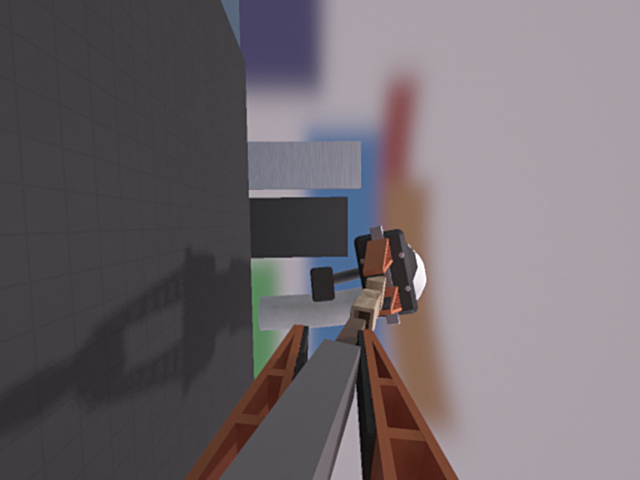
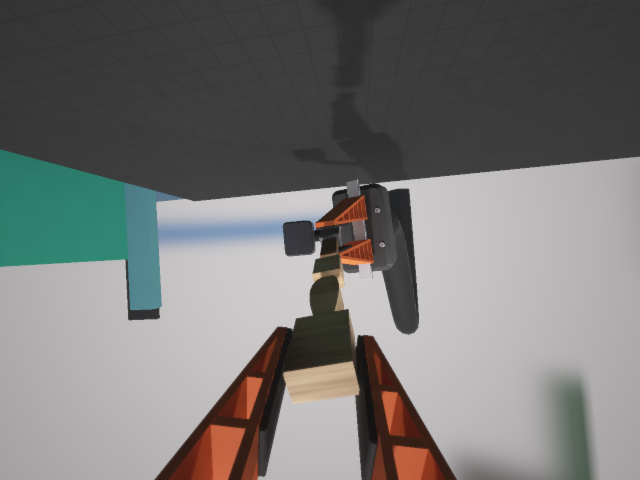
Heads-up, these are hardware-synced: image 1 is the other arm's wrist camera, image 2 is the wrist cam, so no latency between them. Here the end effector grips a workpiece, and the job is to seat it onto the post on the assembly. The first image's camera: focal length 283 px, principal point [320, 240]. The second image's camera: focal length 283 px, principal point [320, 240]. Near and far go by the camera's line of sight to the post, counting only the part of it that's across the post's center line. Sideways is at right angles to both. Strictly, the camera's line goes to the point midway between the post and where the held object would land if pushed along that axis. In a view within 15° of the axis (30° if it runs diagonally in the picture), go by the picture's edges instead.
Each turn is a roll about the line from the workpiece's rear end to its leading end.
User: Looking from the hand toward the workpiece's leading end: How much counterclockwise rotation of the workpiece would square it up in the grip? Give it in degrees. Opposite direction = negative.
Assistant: -17.7

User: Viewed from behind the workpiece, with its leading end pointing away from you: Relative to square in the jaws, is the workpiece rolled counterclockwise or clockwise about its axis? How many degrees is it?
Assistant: counterclockwise, 17.7°

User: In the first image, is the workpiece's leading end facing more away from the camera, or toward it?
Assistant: toward

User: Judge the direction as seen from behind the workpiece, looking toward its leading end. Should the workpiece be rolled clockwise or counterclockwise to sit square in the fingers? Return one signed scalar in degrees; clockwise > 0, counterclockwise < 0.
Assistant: 17.7
